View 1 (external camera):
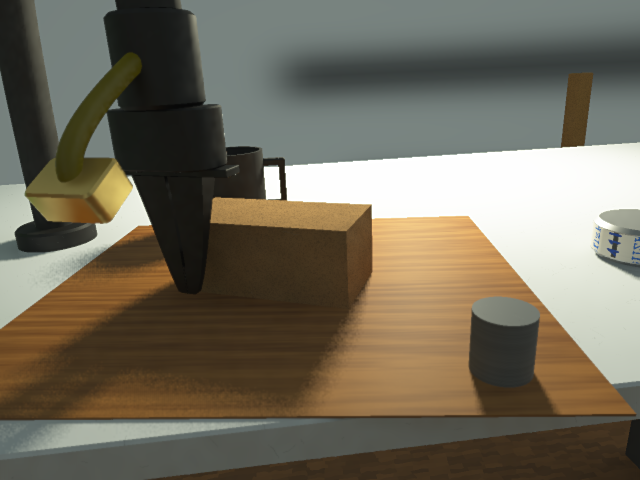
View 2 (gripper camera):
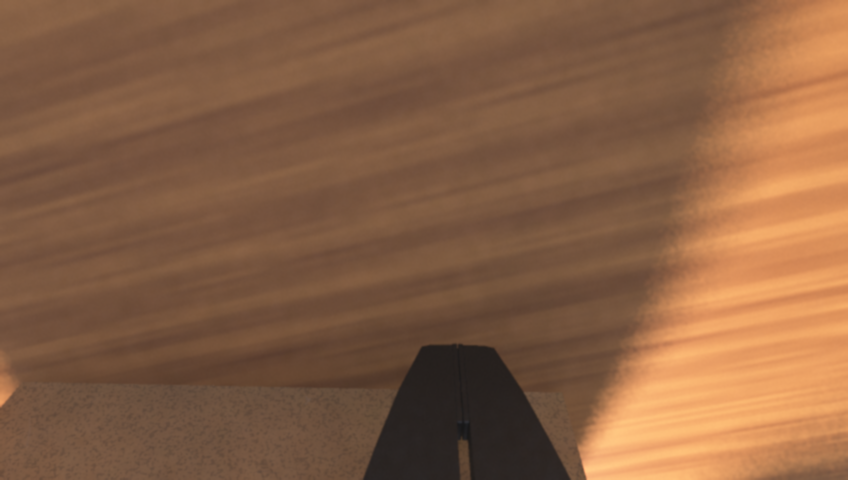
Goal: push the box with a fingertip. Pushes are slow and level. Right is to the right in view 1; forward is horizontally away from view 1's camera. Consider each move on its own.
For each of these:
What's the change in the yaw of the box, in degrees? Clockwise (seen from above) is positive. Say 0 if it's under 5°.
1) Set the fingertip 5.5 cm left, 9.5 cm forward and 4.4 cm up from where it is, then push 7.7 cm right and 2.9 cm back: 0
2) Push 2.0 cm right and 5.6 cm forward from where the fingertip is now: 18
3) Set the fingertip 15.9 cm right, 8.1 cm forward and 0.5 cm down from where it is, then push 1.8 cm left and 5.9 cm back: 24
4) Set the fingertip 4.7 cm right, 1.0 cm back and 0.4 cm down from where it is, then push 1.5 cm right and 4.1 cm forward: 0
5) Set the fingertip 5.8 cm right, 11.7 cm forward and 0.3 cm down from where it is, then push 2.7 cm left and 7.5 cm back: -23
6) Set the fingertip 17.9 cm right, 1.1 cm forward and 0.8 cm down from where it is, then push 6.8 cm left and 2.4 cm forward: 0
